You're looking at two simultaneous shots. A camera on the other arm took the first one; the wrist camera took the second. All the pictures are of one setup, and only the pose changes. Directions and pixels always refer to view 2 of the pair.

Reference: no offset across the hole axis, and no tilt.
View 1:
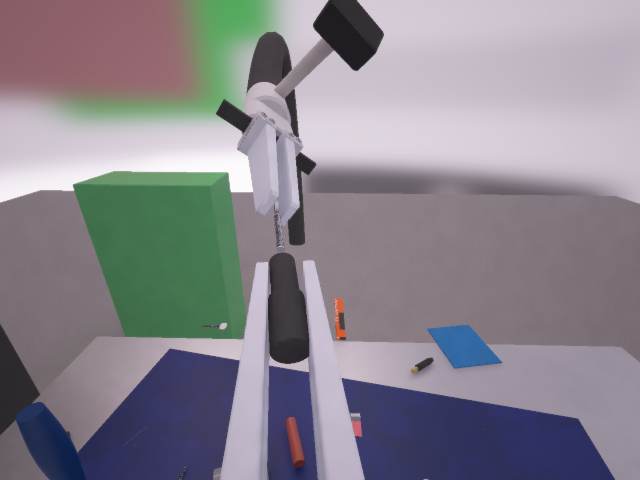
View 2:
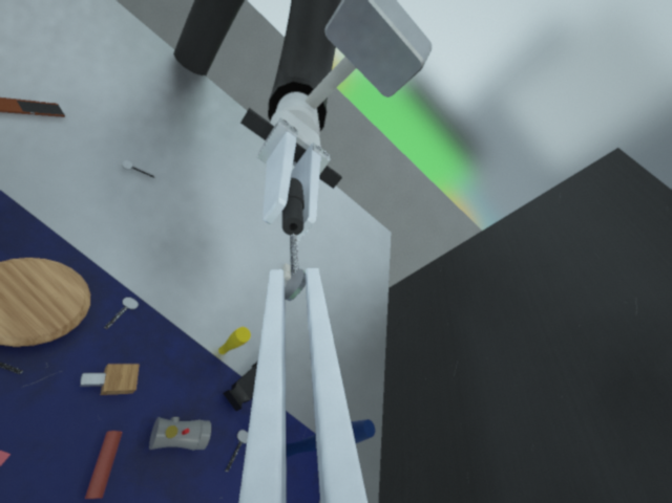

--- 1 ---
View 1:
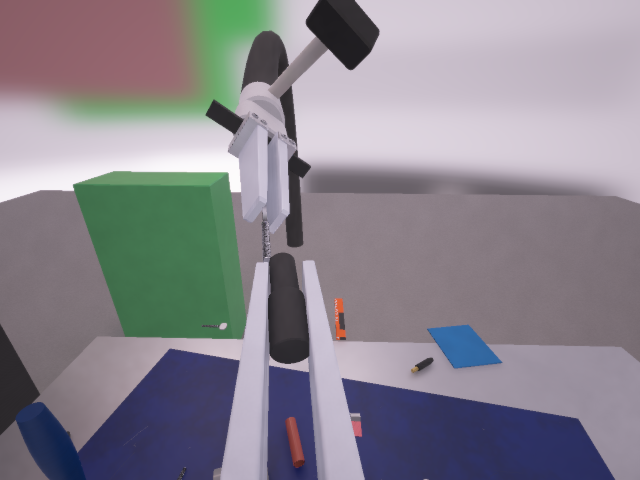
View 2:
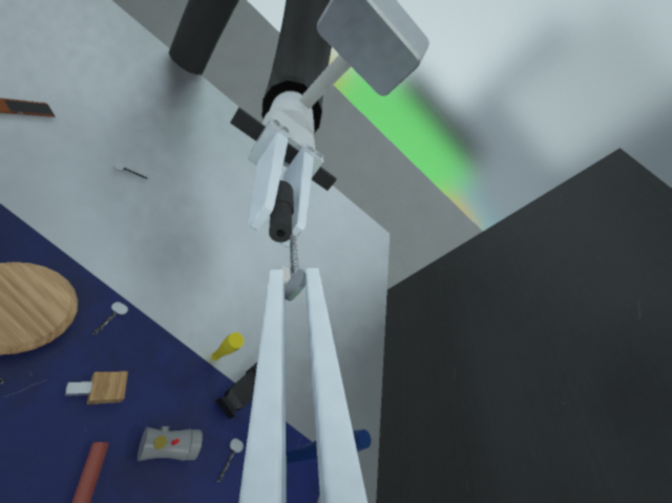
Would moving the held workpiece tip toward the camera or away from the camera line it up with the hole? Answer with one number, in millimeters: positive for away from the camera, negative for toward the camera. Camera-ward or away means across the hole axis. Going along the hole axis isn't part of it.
-2.4
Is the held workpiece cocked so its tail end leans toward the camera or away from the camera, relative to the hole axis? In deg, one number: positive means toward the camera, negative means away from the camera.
0
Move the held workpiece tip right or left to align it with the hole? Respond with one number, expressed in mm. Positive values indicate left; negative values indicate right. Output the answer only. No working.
+6.6
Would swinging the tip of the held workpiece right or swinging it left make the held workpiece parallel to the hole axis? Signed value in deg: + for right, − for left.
0
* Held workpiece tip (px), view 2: [293, 237]
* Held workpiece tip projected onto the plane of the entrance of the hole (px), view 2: [293, 237]
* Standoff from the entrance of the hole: 0.2 mm

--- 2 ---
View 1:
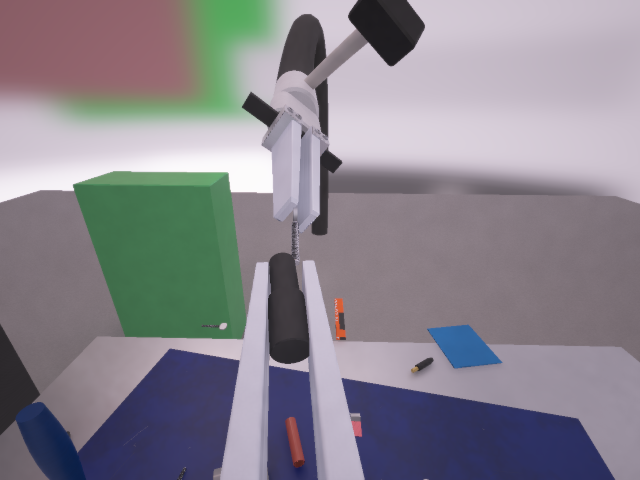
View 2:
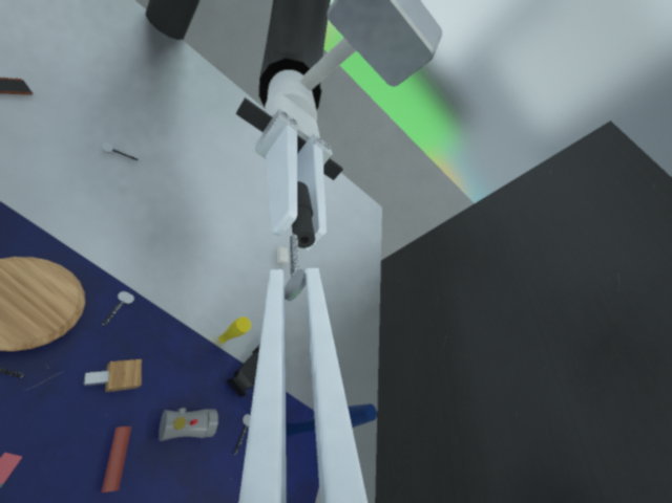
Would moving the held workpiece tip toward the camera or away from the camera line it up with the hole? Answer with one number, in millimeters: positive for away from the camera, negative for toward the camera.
+3.2
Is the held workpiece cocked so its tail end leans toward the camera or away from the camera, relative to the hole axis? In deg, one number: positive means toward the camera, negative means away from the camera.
+6
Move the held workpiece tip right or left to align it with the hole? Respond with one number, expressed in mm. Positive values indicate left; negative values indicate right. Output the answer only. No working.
-5.5
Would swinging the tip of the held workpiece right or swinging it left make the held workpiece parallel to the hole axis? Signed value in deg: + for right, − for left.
-2
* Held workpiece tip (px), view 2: [293, 237]
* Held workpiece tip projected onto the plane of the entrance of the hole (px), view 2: [293, 236]
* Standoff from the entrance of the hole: 0.3 mm

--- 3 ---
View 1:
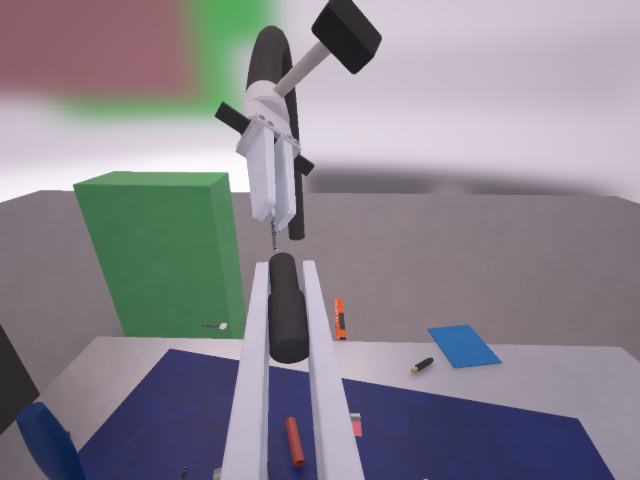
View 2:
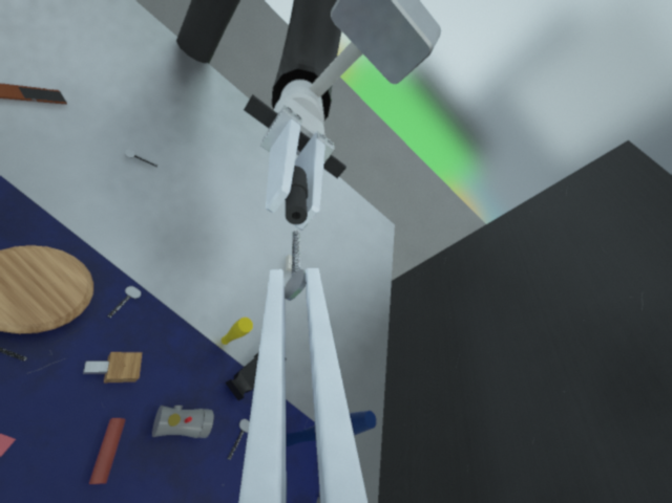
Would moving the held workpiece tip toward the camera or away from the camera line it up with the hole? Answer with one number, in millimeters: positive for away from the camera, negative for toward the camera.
-3.5
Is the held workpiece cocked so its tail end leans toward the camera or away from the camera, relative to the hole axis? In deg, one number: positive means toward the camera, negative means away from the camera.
-3
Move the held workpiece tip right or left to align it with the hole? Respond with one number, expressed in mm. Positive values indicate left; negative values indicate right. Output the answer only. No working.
-0.3
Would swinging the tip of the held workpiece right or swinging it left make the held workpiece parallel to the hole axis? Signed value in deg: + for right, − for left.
-2
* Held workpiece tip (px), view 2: [296, 232]
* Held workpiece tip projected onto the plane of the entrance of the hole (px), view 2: [295, 221]
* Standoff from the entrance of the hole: 10.9 mm
